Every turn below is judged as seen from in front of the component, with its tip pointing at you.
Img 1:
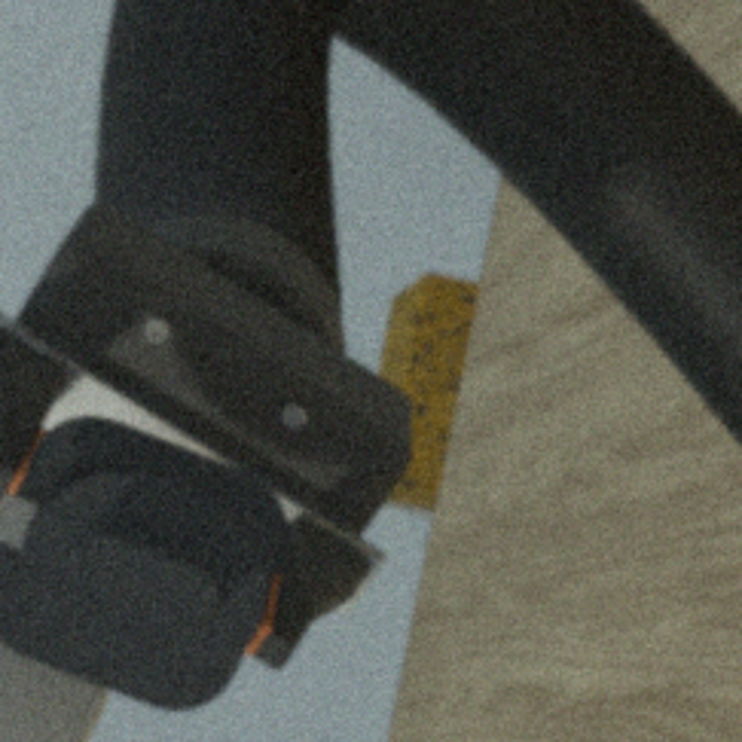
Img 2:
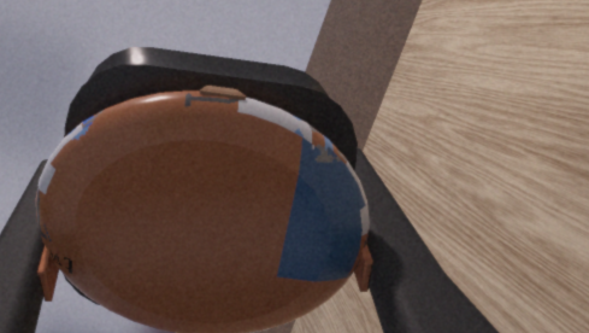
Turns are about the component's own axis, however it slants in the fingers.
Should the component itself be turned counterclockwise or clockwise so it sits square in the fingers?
Clockwise
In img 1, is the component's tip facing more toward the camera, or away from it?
Toward
